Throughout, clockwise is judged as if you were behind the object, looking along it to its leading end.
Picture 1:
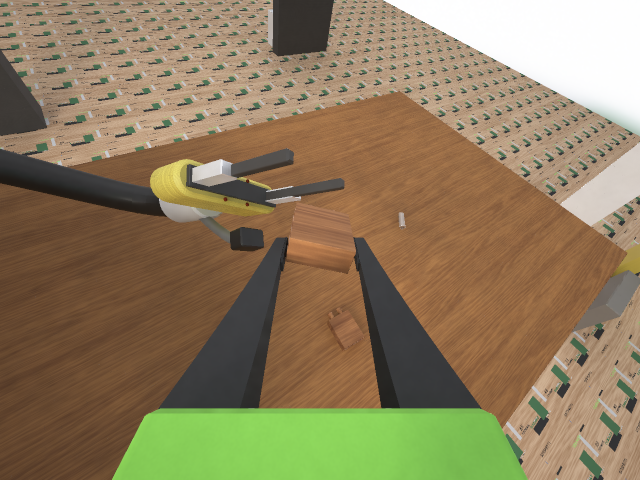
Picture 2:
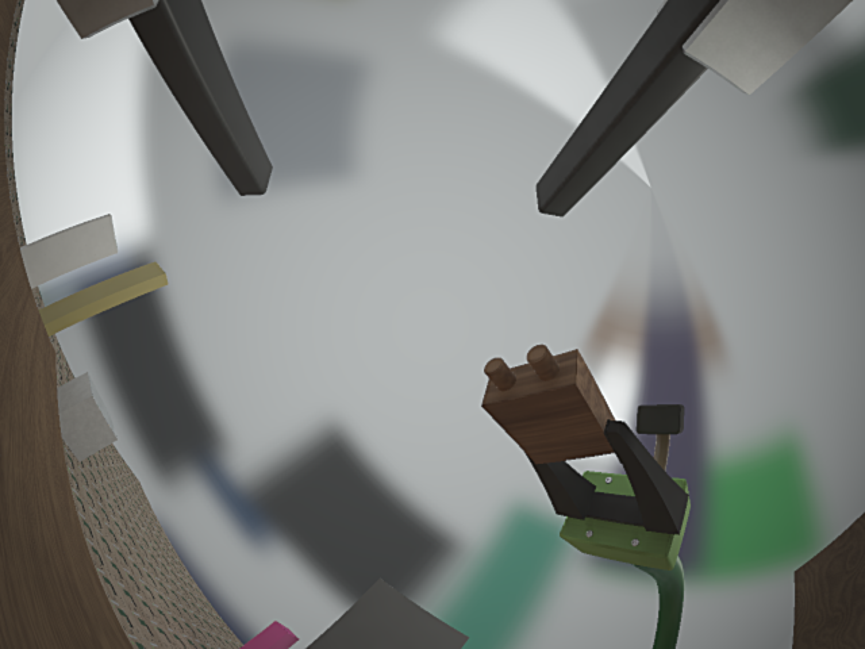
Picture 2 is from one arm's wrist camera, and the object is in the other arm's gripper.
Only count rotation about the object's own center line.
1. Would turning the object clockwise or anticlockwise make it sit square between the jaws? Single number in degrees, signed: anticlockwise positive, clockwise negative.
14
